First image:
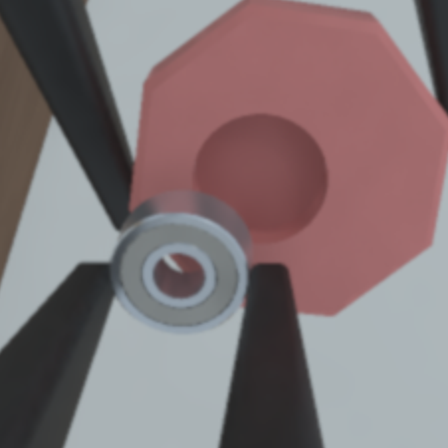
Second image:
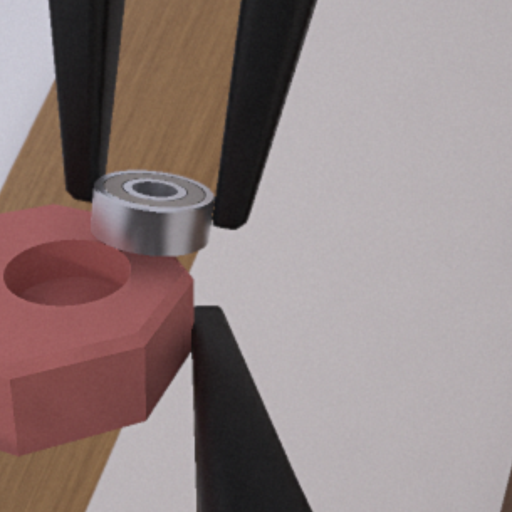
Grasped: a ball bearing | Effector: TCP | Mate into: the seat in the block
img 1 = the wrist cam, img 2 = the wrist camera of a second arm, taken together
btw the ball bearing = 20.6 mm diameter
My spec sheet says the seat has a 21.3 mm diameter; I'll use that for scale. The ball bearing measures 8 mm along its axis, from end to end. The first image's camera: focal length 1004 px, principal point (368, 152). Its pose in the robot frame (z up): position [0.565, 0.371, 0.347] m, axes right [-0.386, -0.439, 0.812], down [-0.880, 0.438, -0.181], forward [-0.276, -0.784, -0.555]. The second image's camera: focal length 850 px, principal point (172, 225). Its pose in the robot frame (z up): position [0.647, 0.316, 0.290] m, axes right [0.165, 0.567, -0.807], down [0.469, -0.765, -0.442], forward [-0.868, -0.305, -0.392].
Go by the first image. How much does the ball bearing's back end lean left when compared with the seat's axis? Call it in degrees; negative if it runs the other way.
4

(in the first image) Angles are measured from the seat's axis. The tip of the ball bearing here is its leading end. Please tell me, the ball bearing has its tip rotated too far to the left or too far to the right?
Too far to the right.

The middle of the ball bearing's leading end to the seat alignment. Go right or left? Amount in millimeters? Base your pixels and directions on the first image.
10.4 mm right

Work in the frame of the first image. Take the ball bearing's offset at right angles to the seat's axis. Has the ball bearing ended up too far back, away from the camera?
Yes

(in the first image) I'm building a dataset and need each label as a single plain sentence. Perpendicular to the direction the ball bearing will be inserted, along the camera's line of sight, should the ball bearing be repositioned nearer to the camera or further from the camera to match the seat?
It should be repositioned nearer to the camera.

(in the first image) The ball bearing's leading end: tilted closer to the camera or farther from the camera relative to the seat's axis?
Closer
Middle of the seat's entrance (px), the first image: (260, 180)
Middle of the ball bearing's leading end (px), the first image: (186, 250)
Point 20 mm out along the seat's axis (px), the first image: (261, 221)
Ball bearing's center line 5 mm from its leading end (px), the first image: (181, 266)
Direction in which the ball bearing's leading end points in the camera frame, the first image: [-0.03, -0.40, 0.92]
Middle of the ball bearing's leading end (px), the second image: (149, 232)
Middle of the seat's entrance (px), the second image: (67, 270)
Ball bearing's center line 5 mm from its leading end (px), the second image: (153, 205)
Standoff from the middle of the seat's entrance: 3.6 mm
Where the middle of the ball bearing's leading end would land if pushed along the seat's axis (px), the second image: (150, 250)
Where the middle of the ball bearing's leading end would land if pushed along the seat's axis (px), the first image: (188, 242)

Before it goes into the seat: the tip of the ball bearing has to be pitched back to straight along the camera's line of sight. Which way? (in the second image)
Away from the lens

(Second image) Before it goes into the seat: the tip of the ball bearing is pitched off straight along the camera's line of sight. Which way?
Toward the lens
